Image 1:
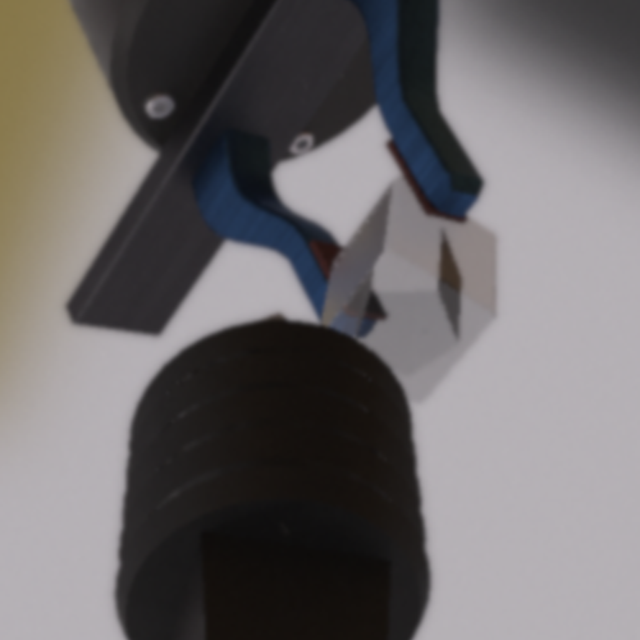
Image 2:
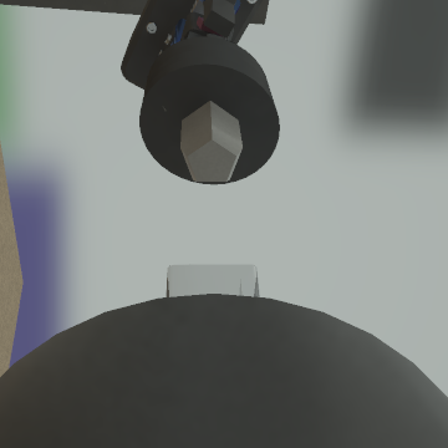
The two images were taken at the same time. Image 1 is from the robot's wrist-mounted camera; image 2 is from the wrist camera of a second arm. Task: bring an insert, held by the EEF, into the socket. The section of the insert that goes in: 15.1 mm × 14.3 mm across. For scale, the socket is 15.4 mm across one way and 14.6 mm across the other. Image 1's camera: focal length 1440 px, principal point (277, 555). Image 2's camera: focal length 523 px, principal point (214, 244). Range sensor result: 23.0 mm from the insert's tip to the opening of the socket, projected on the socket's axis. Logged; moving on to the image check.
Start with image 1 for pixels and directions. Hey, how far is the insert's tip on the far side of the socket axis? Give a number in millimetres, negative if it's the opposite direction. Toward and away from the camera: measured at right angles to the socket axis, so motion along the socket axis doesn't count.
-7.9
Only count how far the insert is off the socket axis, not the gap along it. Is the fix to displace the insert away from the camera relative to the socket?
Yes
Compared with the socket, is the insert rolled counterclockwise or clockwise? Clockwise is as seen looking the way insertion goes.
Counterclockwise
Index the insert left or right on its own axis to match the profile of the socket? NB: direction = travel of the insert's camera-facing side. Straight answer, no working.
Right
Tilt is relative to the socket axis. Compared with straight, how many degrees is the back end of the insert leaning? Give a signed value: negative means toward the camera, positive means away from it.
+3.6°
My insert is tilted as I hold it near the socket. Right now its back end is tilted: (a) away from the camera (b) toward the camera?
a
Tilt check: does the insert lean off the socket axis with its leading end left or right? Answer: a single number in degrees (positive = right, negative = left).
-8.1
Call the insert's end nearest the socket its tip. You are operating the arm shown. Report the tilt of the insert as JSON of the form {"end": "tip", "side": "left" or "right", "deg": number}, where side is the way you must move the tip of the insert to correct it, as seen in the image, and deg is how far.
{"end": "tip", "side": "right", "deg": 8.1}
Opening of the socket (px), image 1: (405, 330)
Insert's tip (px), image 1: (269, 349)
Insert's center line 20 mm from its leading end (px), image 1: (270, 450)
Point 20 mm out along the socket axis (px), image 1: (397, 408)
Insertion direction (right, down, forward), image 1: [0.12, -0.64, 0.76]
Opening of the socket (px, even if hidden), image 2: (211, 290)
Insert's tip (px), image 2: (211, 163)
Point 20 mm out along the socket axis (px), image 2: (210, 231)
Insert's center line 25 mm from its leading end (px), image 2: (209, 120)
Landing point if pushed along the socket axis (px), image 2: (214, 230)
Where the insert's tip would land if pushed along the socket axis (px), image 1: (289, 263)
